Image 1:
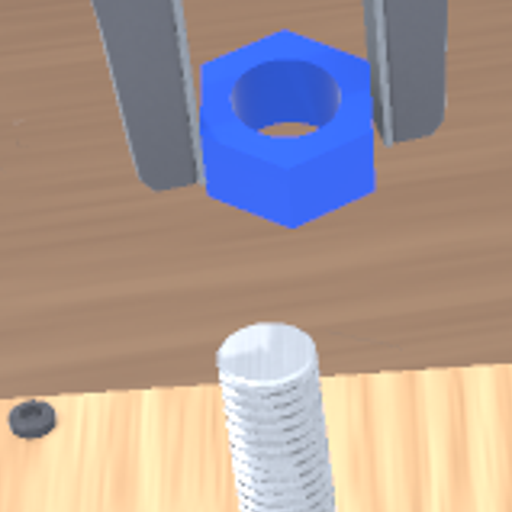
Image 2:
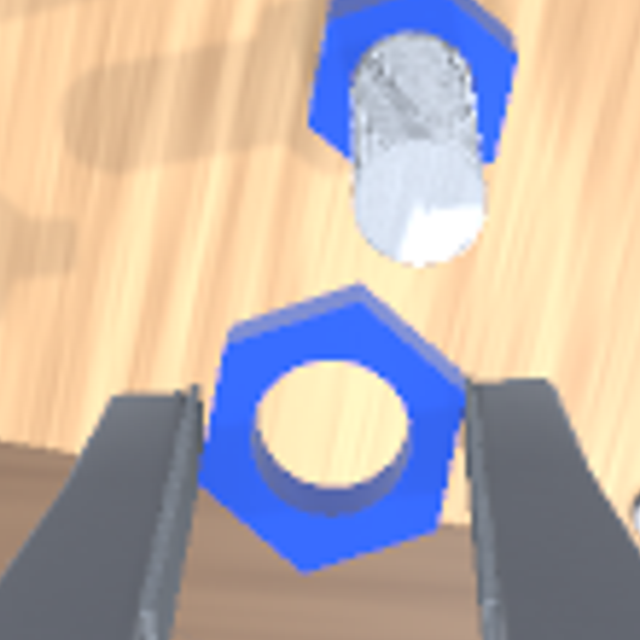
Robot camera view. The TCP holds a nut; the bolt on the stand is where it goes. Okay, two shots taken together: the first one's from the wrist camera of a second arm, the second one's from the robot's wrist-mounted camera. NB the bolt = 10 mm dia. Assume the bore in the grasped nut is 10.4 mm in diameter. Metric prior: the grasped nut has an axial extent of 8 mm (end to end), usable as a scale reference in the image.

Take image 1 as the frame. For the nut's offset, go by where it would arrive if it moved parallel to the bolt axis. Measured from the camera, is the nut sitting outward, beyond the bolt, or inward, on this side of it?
Outward
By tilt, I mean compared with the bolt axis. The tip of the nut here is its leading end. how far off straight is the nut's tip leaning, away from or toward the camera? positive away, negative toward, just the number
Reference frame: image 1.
+12°
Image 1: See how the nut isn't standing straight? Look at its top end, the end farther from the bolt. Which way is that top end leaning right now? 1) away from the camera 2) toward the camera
2
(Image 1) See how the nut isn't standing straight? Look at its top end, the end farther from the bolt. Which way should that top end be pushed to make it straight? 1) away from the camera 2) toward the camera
1
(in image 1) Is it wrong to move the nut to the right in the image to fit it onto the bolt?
Yes
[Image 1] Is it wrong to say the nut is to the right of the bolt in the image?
No
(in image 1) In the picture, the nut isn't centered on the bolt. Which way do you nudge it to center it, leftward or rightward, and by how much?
Leftward, 5 mm
